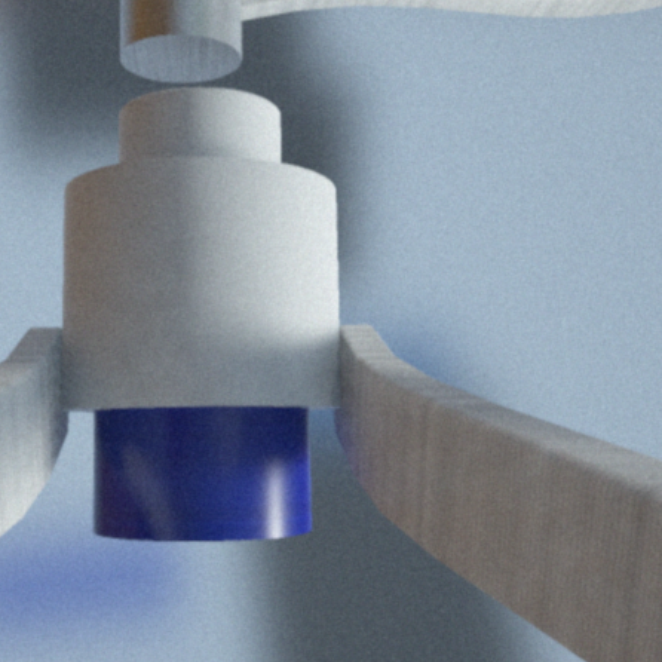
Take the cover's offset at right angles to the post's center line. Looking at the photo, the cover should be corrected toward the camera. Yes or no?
Yes
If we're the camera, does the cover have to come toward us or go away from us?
toward us
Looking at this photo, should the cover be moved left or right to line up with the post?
It should be moved left.
